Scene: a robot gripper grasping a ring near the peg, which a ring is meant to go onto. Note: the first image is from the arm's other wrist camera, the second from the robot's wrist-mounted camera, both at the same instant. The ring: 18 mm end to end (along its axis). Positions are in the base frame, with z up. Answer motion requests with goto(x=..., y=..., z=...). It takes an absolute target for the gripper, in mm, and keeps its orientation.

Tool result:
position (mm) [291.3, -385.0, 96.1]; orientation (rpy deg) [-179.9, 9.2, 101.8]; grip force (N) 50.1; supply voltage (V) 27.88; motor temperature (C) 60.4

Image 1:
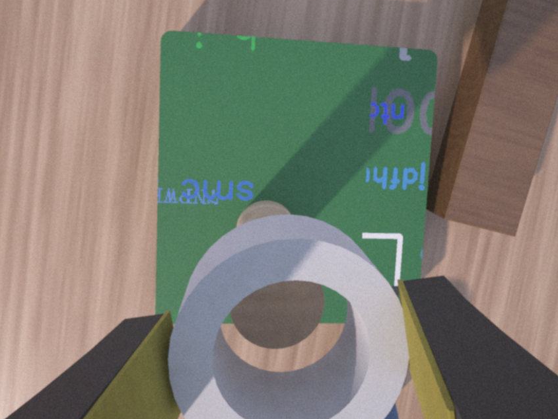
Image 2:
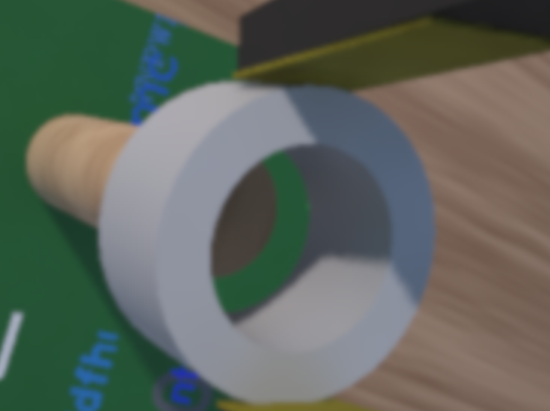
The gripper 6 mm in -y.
goto(x=291.3, y=-391.0, z=96.1)
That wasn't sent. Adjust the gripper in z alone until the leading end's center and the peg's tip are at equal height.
goto(x=291.3, y=-385.0, z=92.0)
